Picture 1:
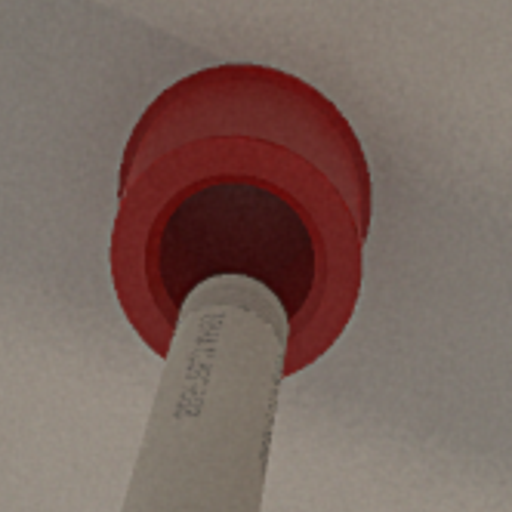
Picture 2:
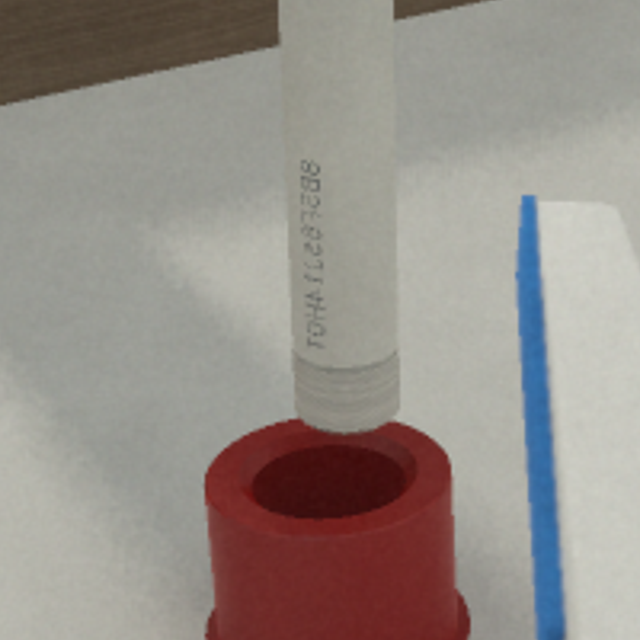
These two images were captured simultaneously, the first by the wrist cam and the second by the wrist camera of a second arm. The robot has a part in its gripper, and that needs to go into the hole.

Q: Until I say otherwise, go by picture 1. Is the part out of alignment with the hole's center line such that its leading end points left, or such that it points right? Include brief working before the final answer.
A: Leading end at (234, 325)
50 mm back along its center line: (196, 491)
If it were straight, that would be at (212, 492)
The difference has a component of 16.0 px left
At about 8.01 px/mm, that's 16.0 / 8.01 = 2.0 mm
Its rear end leans asin(2.0 / 50) = 2° that way, so its leading end points right
Answer: Right
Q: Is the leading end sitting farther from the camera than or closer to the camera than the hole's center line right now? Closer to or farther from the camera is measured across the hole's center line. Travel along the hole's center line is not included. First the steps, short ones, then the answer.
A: Picture 1: leading end at (234, 325), hole at (236, 268)
Picture 2: leading end at (347, 410), hole at (327, 472)
Let g be the gap along the axis, d the offset away from picture 1's camera, and s the offset to the right in picture 1
s ≈ 0.9 mm
In picture 1 it looks 8.1 mm out along the axis: 0.37 g + 0.93 d = 8.1
In picture 2 it looks 9.4 mm out along the axis: 0.87 g + 0.29 d + 0.4 s = 9.4
Solving: g = 8.6 mm, d = 5.3 mm
Answer: Farther
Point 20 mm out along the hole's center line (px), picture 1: (228, 322)
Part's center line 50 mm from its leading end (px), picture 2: (338, 116)
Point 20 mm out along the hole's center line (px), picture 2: (320, 358)
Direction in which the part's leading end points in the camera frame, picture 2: [0.02, 0.90, 0.44]
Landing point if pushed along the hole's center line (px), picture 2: (350, 458)
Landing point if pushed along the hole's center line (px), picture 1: (237, 302)
